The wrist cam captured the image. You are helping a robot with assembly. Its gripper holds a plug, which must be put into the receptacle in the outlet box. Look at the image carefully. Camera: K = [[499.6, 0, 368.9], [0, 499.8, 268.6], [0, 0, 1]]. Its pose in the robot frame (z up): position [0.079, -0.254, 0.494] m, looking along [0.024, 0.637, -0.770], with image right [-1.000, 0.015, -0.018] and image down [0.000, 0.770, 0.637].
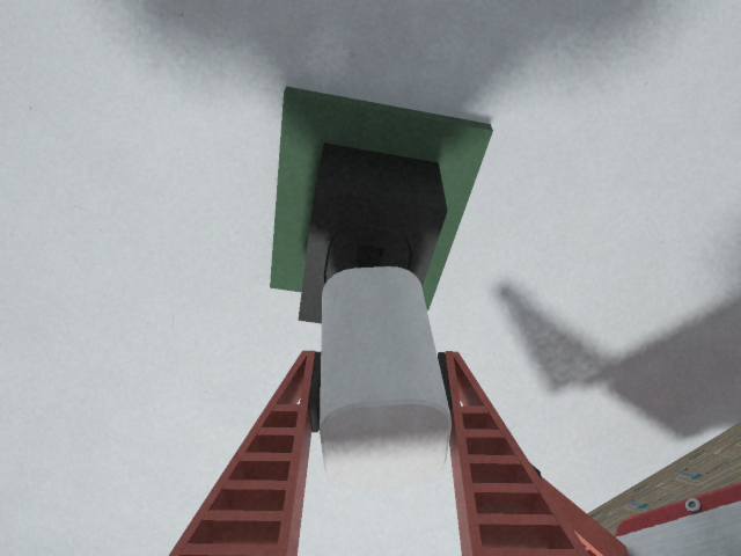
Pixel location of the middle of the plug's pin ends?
[368, 271]
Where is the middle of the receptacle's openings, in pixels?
[367, 267]
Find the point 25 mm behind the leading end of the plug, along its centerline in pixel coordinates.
[374, 334]
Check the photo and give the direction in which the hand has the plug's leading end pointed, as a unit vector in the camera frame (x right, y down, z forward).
[-0.06, -0.61, 0.79]
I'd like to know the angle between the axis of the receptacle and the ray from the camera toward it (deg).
39.5
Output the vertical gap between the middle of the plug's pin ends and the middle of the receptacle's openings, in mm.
2
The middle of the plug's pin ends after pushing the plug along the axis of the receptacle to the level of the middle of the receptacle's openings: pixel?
[368, 267]
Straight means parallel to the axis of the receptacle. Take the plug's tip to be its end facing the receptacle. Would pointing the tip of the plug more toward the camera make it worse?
No
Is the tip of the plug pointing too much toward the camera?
No
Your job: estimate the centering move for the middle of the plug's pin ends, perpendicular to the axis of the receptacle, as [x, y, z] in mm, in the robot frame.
[0.4, 0.1, 0.0]
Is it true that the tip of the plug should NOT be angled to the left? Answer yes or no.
yes
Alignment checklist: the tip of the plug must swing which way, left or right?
right
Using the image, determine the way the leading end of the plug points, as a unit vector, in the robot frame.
[0.08, 0.03, -1.00]
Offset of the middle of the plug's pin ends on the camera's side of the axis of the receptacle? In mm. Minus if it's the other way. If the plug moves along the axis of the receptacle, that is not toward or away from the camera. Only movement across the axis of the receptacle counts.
0
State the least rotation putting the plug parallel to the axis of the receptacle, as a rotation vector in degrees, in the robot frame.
[-2, 5, 0]
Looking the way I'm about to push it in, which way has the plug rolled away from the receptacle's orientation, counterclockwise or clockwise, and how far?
Counterclockwise, 10.9°.
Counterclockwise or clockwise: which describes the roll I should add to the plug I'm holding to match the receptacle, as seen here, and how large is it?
Clockwise, 10.9°.
